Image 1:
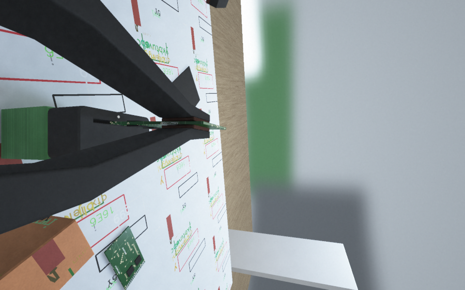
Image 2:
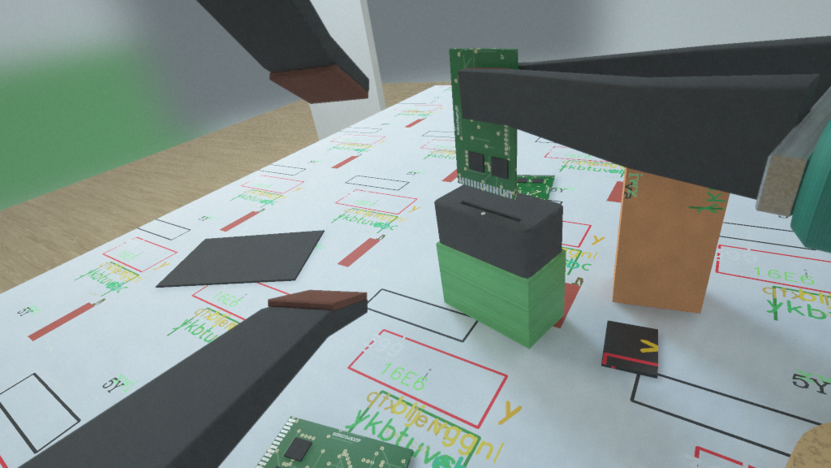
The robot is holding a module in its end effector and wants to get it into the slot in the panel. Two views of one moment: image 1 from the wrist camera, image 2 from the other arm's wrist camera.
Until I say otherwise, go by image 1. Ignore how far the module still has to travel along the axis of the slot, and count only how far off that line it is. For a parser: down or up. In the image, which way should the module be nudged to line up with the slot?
up

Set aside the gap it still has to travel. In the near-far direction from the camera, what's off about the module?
It's too far from the camera.

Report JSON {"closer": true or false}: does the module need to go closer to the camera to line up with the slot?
{"closer": true}

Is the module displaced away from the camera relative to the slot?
Yes

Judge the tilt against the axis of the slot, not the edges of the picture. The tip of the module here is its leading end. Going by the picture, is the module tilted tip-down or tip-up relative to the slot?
tip-up

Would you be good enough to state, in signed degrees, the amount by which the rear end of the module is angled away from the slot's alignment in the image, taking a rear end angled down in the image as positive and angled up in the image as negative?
+2°
